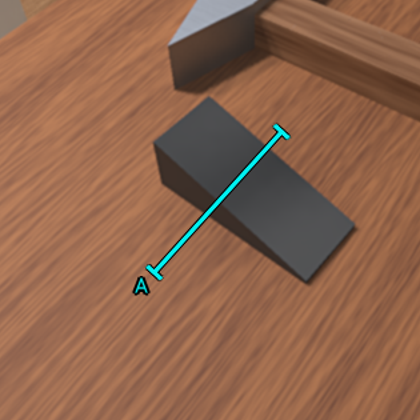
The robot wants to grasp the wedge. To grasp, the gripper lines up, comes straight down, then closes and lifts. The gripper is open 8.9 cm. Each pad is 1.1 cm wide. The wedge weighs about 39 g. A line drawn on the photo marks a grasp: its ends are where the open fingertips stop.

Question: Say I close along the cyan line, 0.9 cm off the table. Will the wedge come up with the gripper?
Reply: Yes
